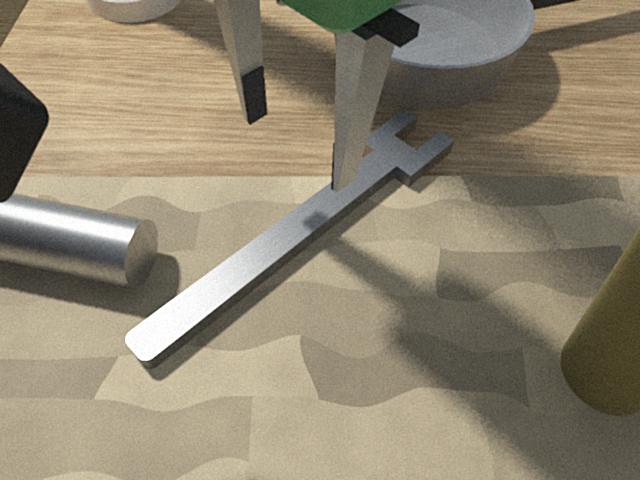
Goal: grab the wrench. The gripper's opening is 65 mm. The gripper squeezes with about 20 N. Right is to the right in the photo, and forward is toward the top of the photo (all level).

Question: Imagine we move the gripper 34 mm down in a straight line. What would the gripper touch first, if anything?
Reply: Nothing
